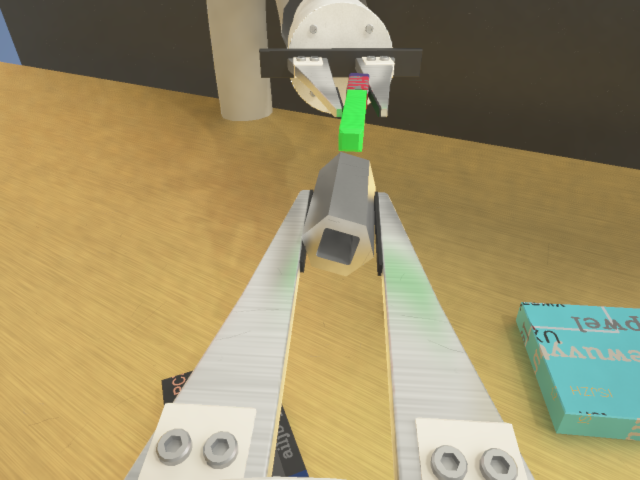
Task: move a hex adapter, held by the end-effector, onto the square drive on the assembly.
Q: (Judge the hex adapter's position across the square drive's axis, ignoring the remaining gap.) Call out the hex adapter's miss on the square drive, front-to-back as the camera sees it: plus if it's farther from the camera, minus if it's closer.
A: +3.8 mm
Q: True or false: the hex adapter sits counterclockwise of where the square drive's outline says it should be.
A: False.
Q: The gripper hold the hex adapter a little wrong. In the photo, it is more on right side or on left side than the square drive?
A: Right side
